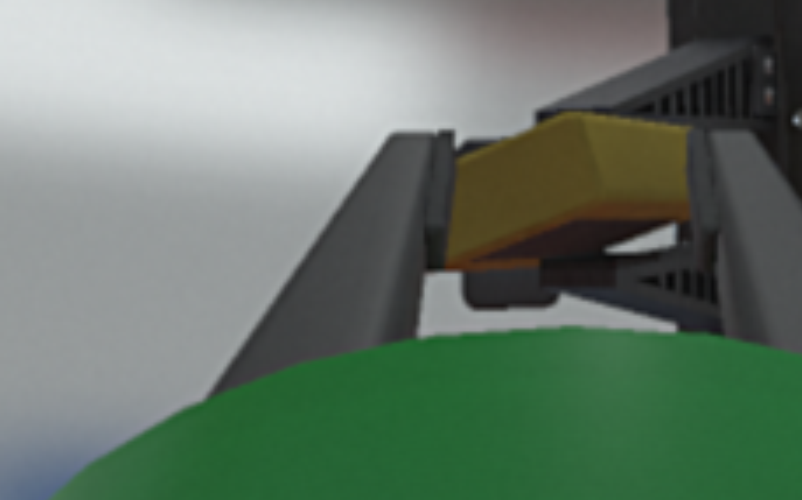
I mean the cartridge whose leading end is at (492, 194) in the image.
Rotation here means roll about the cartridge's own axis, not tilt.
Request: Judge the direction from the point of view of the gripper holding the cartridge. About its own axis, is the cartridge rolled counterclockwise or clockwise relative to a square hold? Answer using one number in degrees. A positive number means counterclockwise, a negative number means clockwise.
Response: -19
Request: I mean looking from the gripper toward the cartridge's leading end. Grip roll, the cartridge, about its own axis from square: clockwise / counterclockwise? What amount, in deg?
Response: Clockwise, 19°
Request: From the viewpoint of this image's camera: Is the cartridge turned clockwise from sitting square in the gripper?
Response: No
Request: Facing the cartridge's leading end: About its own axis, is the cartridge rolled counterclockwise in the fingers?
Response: Yes
